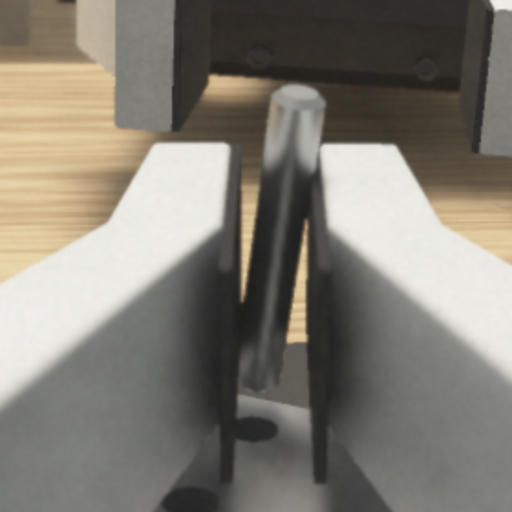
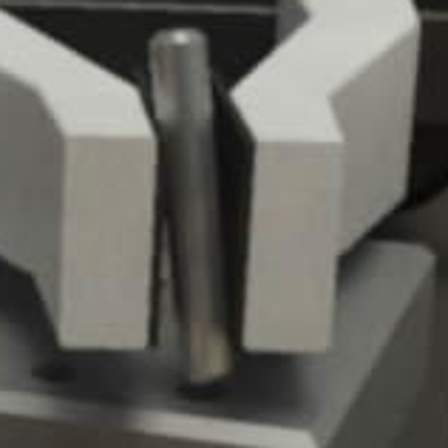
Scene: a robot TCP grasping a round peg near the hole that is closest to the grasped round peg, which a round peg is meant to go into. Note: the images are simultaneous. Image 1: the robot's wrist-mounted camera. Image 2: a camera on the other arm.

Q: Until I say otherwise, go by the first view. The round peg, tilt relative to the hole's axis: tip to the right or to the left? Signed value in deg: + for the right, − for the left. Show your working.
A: Tip at (255, 383)
30 mm back along its center line: (296, 111)
If it were straight, that would be at (263, 96)
The difference has a component of 32.8 px to the right
At about 10.82 px/mm, that's 32.8 / 10.82 = 3.0 mm
Its tail end leans asin(3.0 / 30) = 6° that way, so its tip points to the left
Final answer: -6

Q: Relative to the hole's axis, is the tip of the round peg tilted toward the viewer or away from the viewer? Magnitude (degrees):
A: 7° away

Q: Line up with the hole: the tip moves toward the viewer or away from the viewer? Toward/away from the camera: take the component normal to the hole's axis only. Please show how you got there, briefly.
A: The first view: tip at (255, 383), hole at (252, 429)
The second view: tip at (206, 377), hole at (202, 392)
Let g be the gap along the axis, d the offset away from the first view's camera, and s the offset to the right in the first view
s ≈ 0.2 mm
In the first view it looks 4.7 mm out along the axis: 0.87 g + 0.48 d = 4.7
In the second view it looks 1.3 mm out along the axis: 0.93 g - 0.36 d - 0.04 s = 1.3
Solving: g = 3.1 mm, d = 4.3 mm
Final answer: Toward
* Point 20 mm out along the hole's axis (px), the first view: (258, 242)
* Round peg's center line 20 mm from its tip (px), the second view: (188, 164)
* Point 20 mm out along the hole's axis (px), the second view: (209, 189)
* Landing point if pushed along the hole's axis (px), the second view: (205, 408)
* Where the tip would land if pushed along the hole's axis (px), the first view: (254, 409)

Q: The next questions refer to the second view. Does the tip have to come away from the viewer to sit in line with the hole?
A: Yes

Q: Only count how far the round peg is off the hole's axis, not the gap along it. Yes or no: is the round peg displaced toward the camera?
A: Yes
